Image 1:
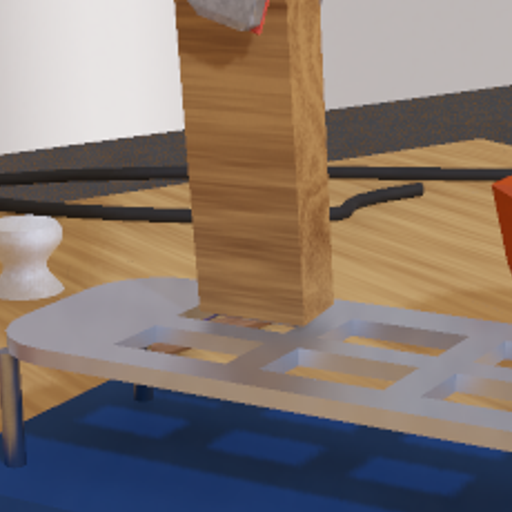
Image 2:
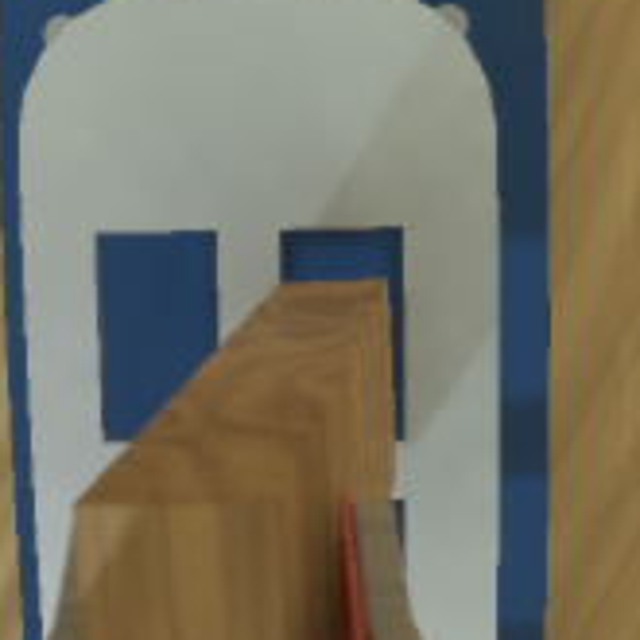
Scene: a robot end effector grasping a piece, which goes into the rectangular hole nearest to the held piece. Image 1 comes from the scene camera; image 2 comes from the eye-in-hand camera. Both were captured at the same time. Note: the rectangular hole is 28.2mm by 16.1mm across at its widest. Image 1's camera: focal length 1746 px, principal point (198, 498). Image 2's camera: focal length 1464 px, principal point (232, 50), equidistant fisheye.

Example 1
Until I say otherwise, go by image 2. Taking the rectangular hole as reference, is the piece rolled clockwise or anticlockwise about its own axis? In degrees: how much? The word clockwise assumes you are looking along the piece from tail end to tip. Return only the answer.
2 degrees anticlockwise
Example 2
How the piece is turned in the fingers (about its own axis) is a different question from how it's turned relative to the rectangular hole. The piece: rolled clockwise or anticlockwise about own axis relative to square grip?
Anticlockwise
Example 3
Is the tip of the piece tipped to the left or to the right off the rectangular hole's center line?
Right
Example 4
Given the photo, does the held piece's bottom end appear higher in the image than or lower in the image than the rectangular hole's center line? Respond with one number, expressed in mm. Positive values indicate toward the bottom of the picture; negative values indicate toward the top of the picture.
5.4
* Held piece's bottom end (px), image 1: (266, 307)
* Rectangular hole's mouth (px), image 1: (247, 315)
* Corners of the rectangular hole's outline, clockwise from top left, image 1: (175, 316), (213, 298), (320, 314), (284, 333)
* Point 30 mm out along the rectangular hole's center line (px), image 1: (245, 181)
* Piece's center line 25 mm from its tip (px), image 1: (259, 198)
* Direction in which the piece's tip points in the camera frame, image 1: [0.08, 0.89, 0.45]
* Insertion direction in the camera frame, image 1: [0.03, 0.92, 0.38]
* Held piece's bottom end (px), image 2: (338, 381)
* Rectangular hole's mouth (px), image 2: (342, 336)
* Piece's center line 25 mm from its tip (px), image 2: (313, 432)
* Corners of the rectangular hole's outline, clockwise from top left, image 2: (278, 229), (403, 226), (405, 440), (283, 442)
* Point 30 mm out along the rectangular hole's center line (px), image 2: (339, 389)
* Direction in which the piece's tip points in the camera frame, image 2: [0.18, -0.01, 0.98]
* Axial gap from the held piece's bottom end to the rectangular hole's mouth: 2.6 mm
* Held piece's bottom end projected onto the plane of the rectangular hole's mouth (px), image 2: (338, 377)
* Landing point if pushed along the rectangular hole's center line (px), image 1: (266, 319)
